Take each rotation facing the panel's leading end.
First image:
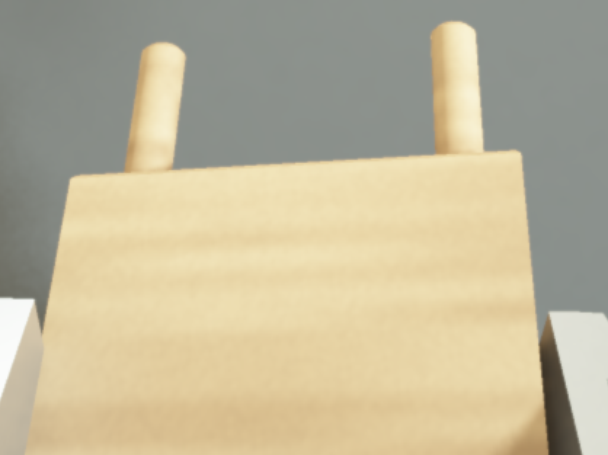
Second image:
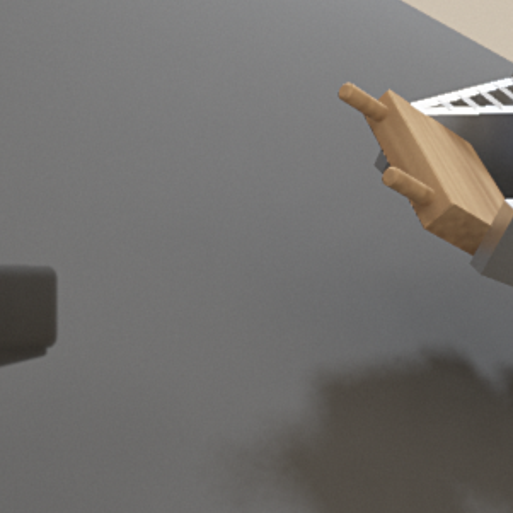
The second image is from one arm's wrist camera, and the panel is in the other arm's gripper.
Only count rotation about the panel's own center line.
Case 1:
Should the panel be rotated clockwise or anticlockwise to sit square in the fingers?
anticlockwise

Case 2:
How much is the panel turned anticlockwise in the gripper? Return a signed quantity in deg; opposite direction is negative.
-13
